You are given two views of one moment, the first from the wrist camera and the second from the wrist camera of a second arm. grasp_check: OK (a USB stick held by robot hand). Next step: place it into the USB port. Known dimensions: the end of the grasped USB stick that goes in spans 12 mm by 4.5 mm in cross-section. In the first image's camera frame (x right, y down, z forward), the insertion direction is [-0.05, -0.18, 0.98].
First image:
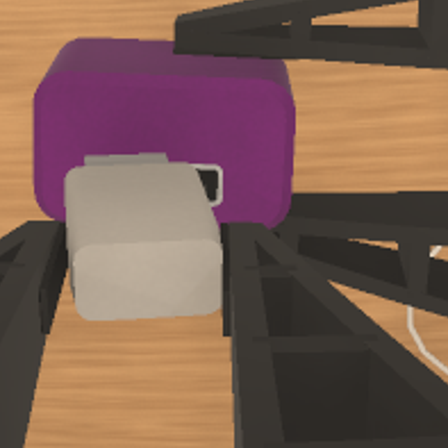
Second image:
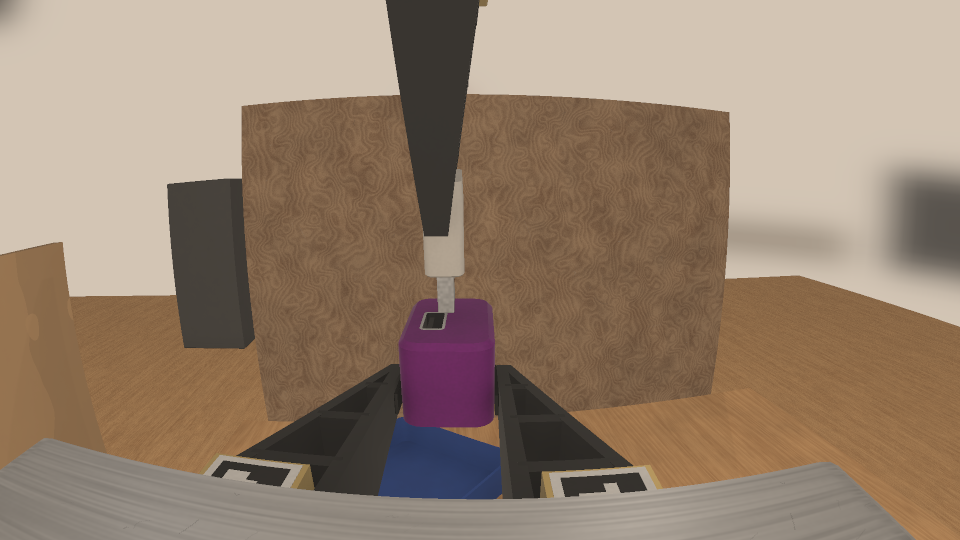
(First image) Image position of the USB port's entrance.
(175, 184)

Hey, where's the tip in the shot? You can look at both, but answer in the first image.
(125, 168)

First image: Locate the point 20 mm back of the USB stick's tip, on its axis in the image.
(136, 221)

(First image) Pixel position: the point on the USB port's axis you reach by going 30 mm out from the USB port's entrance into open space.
(165, 269)

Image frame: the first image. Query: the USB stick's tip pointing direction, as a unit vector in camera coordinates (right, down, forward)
[-0.21, -0.19, 0.96]

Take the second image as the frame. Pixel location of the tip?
(446, 303)

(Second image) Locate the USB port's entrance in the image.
(434, 320)

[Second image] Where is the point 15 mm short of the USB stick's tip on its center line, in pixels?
(445, 255)

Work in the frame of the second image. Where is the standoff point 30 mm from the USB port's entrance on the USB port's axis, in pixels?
(431, 212)

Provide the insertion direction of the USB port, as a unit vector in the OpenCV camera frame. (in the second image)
[0.00, 0.97, 0.24]

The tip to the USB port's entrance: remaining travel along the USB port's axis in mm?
2.6 mm

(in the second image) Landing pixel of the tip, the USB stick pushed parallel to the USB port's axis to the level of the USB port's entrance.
(447, 312)

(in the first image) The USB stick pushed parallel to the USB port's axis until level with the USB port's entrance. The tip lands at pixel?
(127, 162)

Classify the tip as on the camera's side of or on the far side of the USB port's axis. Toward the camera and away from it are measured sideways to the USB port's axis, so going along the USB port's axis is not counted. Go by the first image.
camera's side

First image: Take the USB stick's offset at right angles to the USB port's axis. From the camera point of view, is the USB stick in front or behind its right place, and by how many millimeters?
In front, 2.0 mm

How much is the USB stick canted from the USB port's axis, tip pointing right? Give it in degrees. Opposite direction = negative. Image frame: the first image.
-9

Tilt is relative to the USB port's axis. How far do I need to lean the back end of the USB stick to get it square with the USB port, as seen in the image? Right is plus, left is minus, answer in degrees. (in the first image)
-9°

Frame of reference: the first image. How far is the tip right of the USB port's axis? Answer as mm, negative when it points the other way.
-7.7

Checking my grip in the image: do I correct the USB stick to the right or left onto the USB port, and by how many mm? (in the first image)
Right, 7.7 mm

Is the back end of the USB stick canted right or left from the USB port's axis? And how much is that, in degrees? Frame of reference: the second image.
1° left

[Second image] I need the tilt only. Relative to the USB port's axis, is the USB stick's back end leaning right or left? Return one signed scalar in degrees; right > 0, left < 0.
-1
